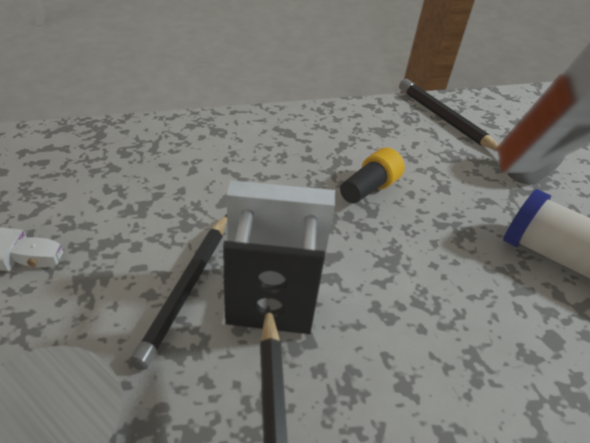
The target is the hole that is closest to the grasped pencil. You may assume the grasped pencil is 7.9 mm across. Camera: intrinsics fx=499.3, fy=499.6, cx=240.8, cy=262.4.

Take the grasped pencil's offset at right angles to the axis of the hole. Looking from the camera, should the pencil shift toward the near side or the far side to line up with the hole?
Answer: Near side

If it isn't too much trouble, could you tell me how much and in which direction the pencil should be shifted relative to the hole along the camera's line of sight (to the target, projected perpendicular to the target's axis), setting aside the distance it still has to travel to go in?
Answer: 3 mm toward the camera

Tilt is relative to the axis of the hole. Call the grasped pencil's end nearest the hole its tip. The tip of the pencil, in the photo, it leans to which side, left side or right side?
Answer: left

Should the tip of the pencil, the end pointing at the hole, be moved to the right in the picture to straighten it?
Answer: Yes

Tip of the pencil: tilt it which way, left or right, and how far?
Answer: 8° to the right
